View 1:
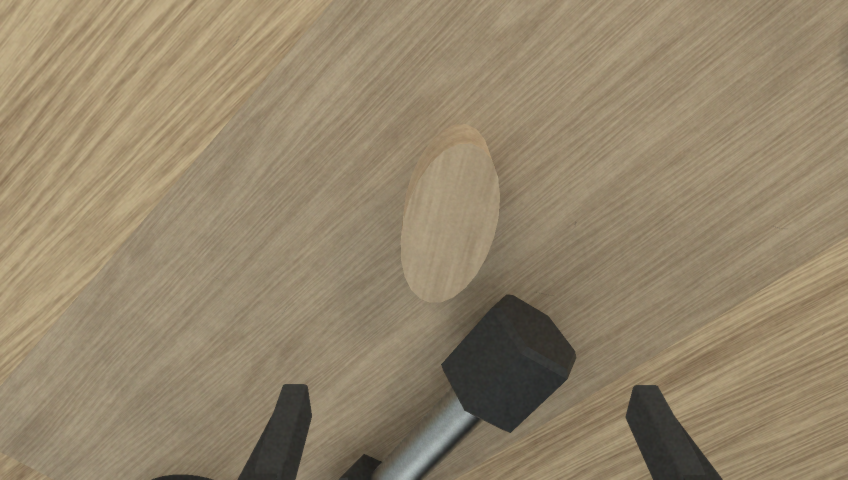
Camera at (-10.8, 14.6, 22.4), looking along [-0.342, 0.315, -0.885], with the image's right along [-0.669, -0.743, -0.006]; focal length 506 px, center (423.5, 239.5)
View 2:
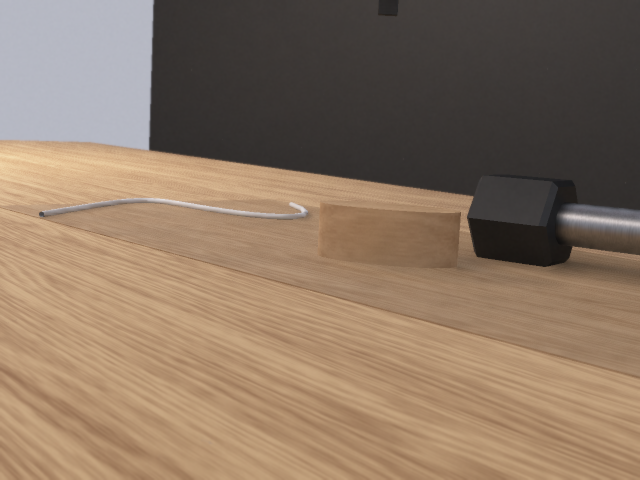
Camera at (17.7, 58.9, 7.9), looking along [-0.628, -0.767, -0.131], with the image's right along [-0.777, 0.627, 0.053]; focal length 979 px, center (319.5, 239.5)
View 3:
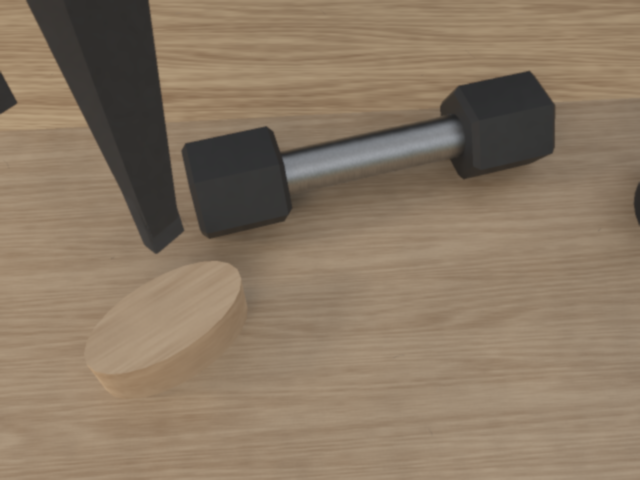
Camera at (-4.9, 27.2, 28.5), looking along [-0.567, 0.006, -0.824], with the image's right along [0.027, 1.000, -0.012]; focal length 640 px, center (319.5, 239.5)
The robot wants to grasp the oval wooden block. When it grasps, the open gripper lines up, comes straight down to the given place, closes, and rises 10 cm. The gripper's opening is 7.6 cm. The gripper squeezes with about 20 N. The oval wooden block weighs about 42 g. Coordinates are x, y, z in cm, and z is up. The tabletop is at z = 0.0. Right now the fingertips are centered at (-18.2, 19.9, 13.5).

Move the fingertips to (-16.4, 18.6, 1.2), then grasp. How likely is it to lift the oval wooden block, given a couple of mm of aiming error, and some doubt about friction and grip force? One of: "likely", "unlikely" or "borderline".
borderline

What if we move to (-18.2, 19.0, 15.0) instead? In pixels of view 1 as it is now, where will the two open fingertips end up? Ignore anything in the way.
(324, 434) and (692, 435)

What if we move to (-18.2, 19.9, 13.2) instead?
(312, 393) and (624, 393)

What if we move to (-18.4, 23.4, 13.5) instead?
(223, 470) and (512, 471)

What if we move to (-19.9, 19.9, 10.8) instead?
(371, 364) and (627, 365)

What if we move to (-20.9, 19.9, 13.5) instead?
(389, 458) and (684, 459)

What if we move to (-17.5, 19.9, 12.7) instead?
(294, 362) and (602, 363)

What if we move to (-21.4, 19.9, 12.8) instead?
(401, 447) and (682, 448)
